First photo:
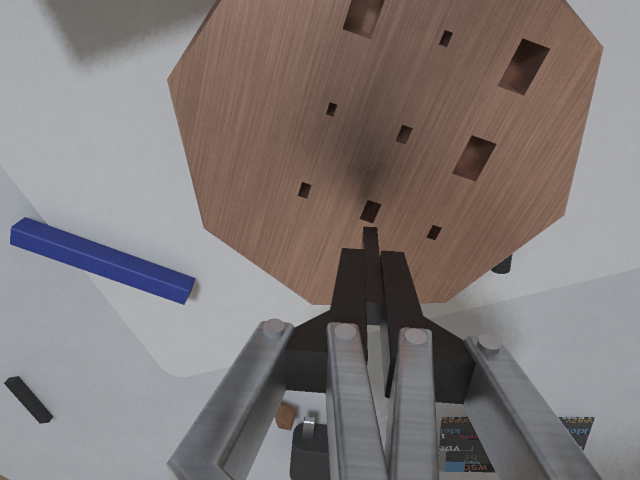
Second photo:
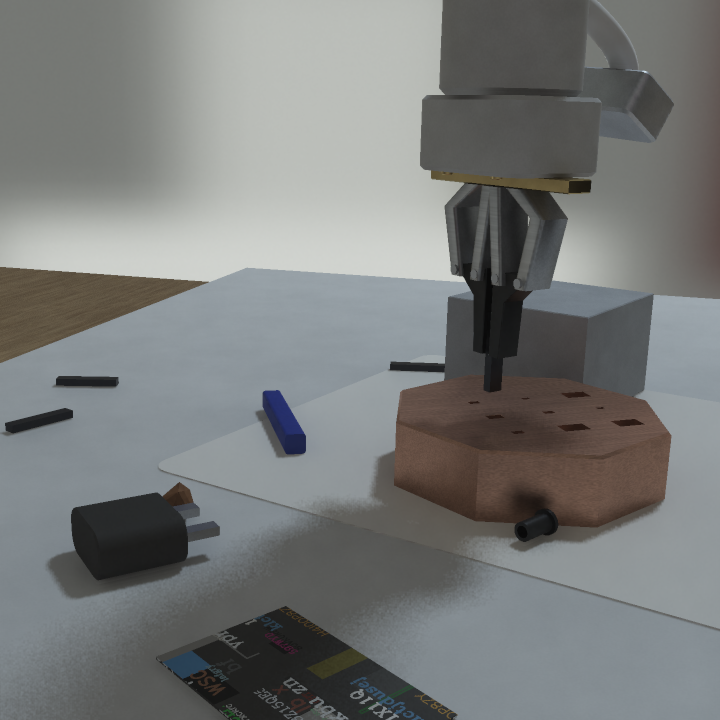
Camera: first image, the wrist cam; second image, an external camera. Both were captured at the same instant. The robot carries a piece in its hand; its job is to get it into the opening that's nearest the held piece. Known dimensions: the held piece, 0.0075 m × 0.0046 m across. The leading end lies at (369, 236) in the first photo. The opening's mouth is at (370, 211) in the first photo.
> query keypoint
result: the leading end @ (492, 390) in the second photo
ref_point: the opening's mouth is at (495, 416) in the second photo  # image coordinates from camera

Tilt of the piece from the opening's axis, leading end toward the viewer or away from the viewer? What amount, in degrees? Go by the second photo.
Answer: 0 degrees

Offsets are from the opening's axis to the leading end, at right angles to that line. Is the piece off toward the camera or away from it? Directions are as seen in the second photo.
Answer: toward

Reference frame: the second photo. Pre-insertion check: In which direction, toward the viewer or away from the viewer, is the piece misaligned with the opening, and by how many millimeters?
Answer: Toward the viewer, 1 mm

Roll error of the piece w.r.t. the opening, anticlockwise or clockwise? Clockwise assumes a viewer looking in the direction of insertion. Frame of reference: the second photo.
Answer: Anticlockwise

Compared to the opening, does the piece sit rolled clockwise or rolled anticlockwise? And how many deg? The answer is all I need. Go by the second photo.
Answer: 16 degrees anticlockwise

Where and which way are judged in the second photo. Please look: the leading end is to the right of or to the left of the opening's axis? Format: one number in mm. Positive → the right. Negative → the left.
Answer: -2

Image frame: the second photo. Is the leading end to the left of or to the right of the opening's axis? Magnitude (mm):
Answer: 2 mm left
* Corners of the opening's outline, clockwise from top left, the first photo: (367, 199), (381, 204), (373, 223), (359, 219)
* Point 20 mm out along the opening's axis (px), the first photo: (372, 240)
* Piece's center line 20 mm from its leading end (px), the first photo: (370, 271)
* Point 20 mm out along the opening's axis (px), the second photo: (497, 377)
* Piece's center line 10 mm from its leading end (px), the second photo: (493, 370)
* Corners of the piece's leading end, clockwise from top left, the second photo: (483, 390), (494, 388), (501, 390), (489, 392)
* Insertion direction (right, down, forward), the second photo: [-0.02, 0.97, 0.25]
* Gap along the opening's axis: 14 mm
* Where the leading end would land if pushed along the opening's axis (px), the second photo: (490, 417)
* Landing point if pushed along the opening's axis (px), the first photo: (368, 217)

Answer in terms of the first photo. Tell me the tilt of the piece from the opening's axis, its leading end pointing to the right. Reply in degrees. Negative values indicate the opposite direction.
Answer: 0
